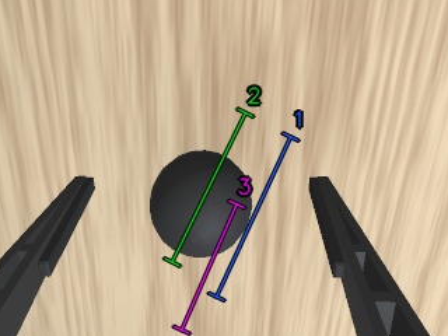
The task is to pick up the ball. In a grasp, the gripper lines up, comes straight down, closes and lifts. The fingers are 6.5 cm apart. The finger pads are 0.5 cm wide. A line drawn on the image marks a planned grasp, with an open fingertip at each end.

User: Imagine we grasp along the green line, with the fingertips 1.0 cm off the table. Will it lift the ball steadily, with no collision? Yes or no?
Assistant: Yes
